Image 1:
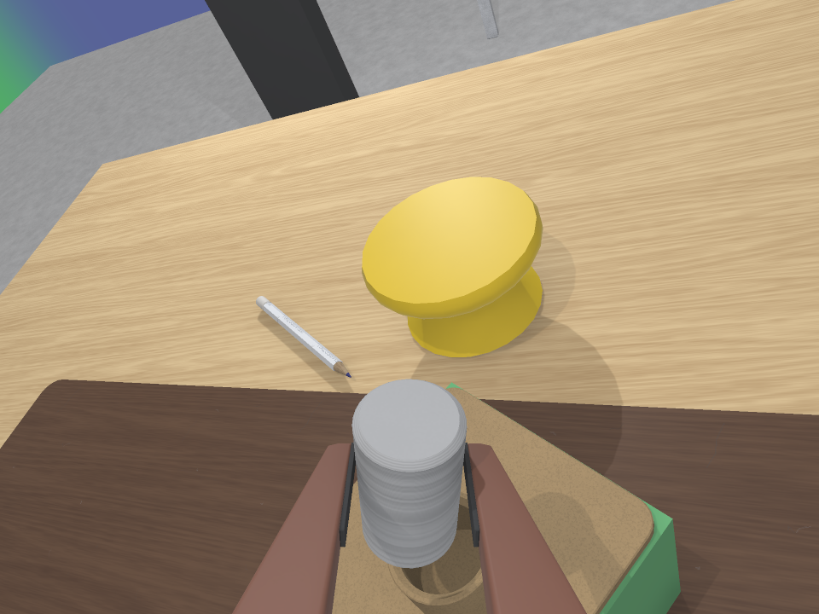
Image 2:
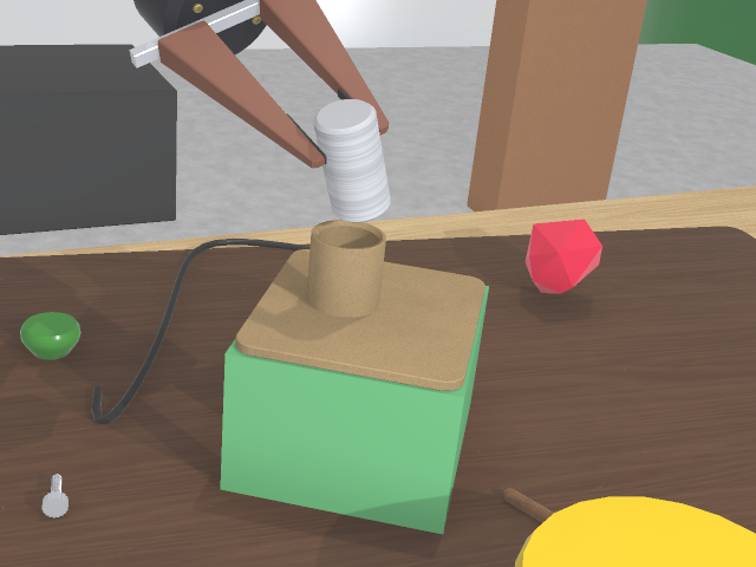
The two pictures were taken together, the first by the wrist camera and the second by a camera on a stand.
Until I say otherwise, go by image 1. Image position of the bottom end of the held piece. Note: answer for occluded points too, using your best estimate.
(409, 524)

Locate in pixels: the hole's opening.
(439, 543)

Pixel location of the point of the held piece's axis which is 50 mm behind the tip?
(409, 428)

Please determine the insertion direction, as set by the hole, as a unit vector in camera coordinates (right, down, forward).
[0.34, 0.65, 0.68]

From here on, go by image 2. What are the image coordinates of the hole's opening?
(348, 234)

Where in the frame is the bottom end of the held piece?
(361, 206)

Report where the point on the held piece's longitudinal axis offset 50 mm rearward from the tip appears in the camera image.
(345, 122)

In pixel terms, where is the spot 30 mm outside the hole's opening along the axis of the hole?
(353, 178)

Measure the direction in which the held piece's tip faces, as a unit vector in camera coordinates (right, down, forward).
[0.14, 0.75, 0.65]

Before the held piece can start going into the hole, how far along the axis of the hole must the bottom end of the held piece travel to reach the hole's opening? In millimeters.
14.6 mm

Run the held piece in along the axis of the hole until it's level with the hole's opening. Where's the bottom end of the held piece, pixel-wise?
(359, 233)

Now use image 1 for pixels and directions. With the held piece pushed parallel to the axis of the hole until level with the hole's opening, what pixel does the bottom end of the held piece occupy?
(424, 542)

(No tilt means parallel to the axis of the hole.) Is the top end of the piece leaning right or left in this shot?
Right.

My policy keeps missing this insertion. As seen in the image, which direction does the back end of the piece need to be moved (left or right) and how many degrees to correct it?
Left, 20 degrees

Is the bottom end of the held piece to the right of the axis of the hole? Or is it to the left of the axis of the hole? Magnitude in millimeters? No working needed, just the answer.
left, 5.5 mm

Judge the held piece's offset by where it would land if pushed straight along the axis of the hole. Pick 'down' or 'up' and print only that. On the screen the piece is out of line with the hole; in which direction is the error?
up

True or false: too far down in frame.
False

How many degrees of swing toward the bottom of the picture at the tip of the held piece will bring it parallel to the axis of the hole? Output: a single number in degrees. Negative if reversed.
-4

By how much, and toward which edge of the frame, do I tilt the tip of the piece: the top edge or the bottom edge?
4° toward the top edge

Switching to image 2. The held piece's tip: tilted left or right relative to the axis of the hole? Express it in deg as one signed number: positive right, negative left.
+13

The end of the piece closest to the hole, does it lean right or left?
It leans right.
